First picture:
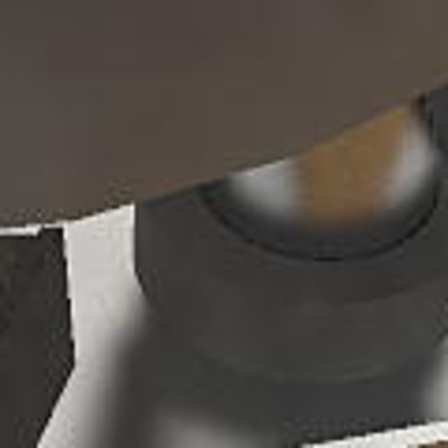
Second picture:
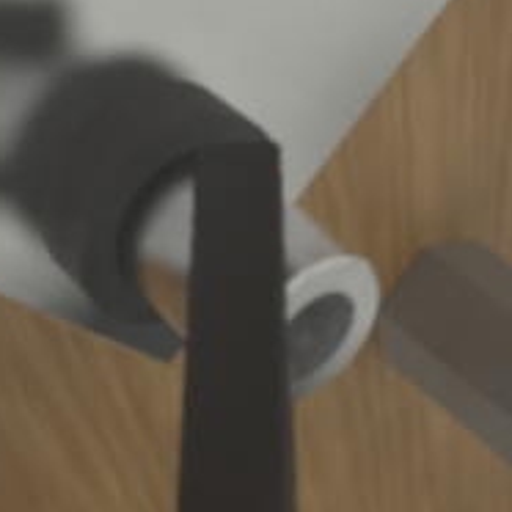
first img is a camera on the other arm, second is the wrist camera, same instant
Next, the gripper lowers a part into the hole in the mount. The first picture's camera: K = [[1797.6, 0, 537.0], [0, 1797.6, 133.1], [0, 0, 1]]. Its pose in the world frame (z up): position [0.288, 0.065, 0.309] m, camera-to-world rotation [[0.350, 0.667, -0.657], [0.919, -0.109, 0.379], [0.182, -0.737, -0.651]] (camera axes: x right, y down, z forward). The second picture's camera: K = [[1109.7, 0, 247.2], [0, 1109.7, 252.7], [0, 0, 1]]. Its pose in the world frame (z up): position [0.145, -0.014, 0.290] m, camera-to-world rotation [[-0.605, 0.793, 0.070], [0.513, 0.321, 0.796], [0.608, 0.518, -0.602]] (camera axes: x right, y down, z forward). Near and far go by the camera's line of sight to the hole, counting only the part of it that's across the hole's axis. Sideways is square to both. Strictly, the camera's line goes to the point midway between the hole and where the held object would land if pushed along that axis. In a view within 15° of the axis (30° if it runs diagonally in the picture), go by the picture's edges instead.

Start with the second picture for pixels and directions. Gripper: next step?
It's lined up and straight, so push it straight in.
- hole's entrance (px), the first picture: (318, 172)
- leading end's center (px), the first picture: (317, 171)
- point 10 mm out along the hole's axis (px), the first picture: (328, 100)
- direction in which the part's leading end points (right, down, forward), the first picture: [-0.19, 0.73, 0.65]
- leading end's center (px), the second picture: (186, 224)
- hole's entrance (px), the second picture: (186, 223)
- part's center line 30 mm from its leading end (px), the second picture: (313, 336)
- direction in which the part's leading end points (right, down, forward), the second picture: [-0.61, -0.52, 0.60]
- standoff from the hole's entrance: 0 mm
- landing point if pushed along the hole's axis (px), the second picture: (186, 223)
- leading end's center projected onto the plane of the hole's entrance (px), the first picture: (317, 172)
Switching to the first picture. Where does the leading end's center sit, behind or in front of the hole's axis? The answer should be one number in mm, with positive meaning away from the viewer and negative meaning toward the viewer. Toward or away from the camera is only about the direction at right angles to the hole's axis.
0
